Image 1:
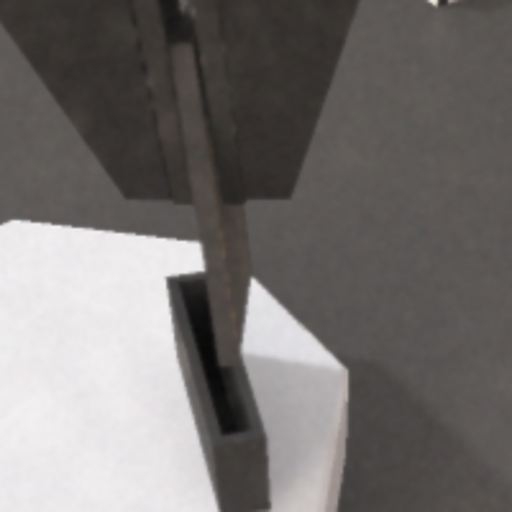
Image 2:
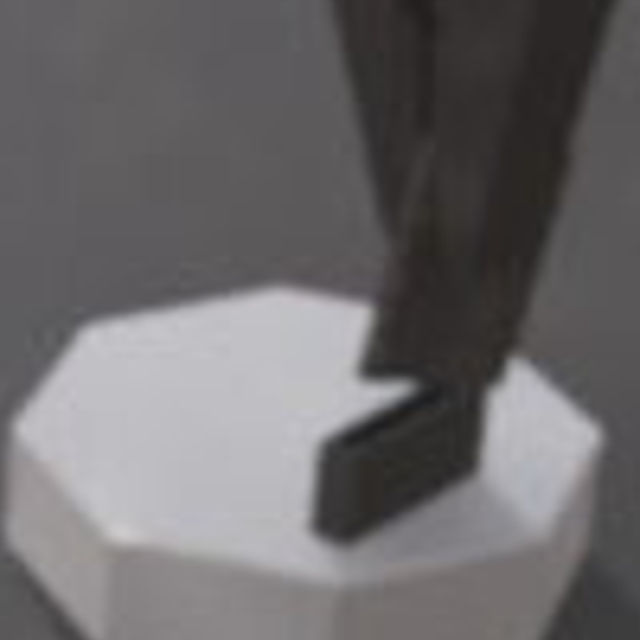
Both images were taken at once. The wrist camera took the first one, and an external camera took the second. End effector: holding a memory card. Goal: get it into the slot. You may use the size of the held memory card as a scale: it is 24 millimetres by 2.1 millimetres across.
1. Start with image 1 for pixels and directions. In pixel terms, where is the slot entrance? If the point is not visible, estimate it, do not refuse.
[213, 353]
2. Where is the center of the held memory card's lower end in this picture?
[237, 316]
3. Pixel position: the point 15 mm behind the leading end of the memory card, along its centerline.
[218, 185]
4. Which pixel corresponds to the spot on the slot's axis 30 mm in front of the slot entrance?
[189, 127]
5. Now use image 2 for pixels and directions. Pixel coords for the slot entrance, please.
[405, 410]
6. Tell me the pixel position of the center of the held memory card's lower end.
[429, 383]
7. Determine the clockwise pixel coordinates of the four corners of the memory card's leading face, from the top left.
[352, 377], [493, 383], [503, 389], [362, 383]
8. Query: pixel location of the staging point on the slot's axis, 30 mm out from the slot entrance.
[429, 200]
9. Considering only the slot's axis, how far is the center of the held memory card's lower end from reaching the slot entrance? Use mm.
5.3 mm
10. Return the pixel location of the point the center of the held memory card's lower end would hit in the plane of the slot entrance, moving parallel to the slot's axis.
[424, 419]
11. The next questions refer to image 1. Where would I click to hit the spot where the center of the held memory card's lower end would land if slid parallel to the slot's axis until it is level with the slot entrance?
[240, 349]
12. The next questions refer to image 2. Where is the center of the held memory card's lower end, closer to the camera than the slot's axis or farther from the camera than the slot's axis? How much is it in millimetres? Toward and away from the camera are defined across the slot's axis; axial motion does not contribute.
1.9 mm closer
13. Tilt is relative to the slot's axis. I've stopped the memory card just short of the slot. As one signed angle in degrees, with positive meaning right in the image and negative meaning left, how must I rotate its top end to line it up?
-10°
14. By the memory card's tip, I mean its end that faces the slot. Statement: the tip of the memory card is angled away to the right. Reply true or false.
false
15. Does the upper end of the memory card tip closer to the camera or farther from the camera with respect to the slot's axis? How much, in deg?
15° farther
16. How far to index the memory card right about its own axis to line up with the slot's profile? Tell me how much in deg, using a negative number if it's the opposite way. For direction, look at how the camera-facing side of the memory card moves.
15
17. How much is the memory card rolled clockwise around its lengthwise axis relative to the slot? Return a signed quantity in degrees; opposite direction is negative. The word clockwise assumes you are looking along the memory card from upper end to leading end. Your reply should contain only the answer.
15
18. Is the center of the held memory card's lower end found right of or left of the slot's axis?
Right
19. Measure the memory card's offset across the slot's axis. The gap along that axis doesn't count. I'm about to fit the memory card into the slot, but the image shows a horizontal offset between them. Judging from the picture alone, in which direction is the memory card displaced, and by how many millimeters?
Right, 2.5 mm.
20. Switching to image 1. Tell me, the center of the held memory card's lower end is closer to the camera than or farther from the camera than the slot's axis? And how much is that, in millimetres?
0.4 mm farther
